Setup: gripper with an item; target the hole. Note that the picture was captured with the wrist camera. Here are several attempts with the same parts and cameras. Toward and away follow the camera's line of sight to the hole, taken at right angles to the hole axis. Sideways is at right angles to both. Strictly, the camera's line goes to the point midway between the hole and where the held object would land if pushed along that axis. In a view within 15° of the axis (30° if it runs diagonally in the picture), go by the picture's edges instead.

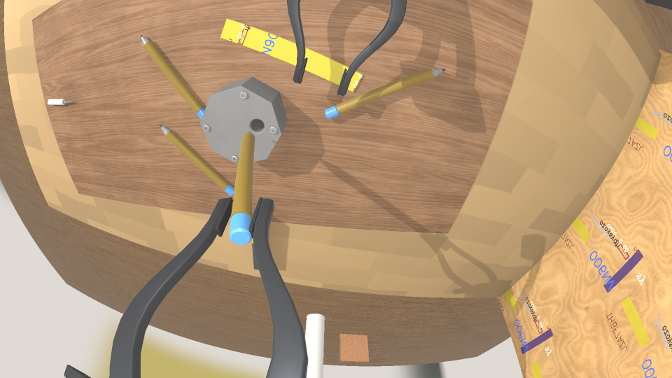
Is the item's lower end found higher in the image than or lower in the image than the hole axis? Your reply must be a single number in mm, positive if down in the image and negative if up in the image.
-1.1

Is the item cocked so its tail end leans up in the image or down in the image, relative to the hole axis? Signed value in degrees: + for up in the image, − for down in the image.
2
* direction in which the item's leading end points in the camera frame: [-0.25, -0.56, 0.79]

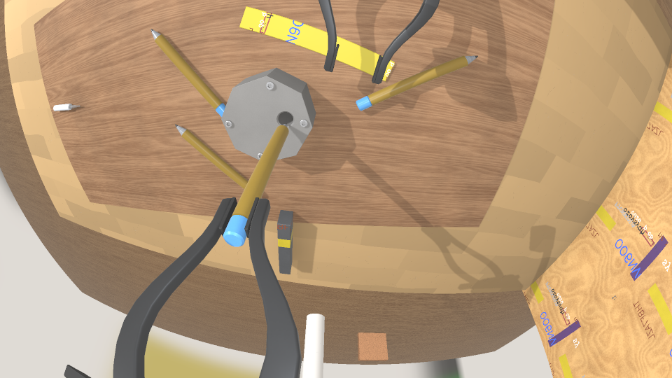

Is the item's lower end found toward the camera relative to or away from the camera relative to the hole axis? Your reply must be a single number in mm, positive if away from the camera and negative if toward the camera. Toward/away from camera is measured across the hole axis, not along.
3.2

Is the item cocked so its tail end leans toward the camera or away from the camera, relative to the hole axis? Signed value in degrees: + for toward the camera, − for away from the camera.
-1
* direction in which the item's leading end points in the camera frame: [0.04, -0.62, 0.79]

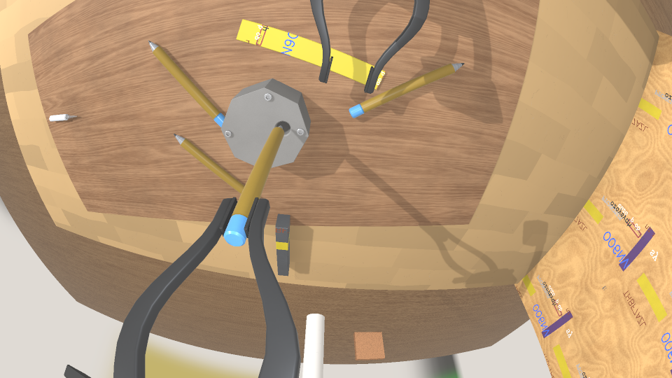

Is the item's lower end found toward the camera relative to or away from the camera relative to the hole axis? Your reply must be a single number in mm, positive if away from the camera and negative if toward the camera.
-5.5
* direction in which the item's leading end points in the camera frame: [0.00, -0.61, 0.80]

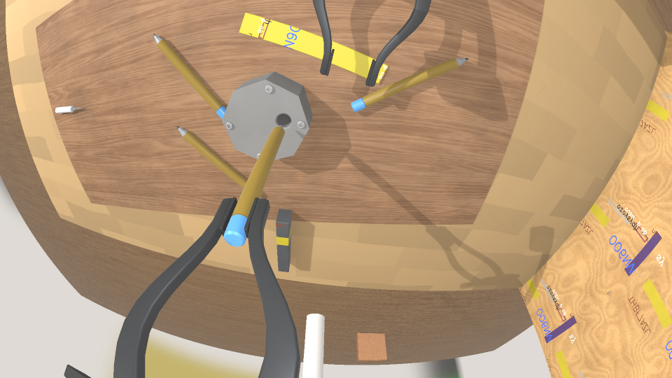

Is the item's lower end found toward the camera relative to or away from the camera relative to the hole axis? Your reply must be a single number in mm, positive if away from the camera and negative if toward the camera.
-0.1

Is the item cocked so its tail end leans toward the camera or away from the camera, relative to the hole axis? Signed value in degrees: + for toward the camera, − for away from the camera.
0
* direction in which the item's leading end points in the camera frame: [0.00, -0.61, 0.79]

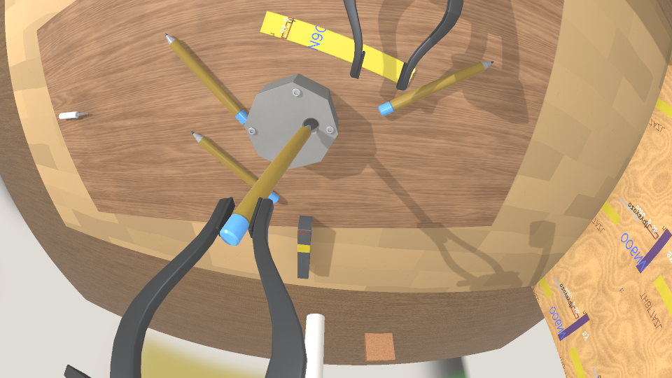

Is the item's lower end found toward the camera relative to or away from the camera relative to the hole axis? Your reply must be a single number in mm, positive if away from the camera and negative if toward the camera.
-1.6

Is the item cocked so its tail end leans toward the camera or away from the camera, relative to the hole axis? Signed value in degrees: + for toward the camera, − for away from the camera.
-4
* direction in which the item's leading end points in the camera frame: [0.22, -0.60, 0.77]

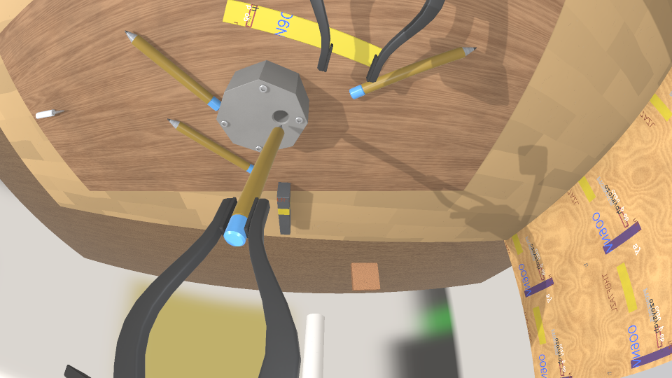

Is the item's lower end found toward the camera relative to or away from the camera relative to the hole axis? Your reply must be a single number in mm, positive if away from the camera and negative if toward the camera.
5.1

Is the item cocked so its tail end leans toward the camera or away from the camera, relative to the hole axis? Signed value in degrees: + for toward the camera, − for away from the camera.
15
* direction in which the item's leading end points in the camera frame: [0.00, -0.61, 0.80]

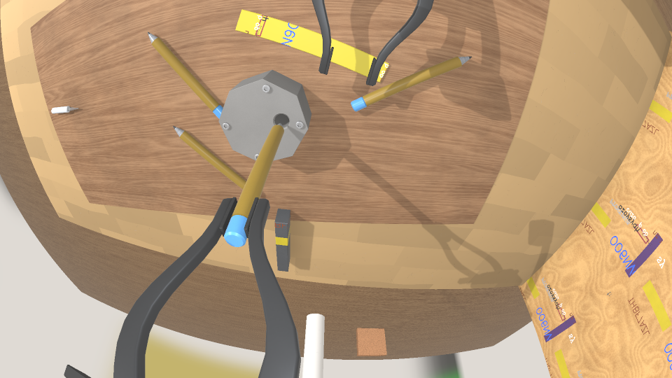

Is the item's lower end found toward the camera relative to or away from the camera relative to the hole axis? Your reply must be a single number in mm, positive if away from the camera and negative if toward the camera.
0.3

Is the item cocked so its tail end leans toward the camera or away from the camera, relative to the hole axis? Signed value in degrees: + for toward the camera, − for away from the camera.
0
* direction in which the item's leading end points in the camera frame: [0.00, -0.62, 0.78]

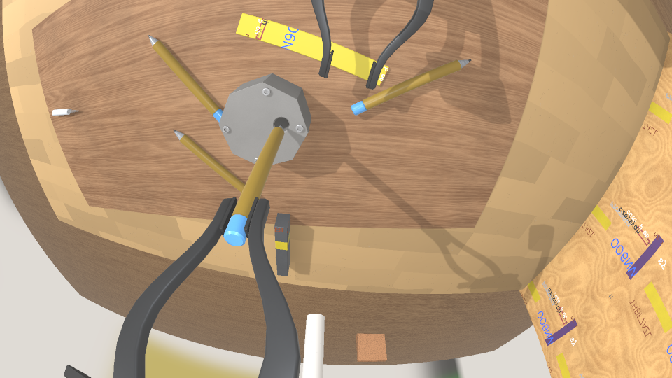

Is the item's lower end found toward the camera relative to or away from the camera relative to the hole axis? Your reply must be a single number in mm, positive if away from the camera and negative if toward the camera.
0.0

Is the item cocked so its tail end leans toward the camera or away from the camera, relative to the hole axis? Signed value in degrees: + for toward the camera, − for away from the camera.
0
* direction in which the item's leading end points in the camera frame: [0.00, -0.61, 0.80]
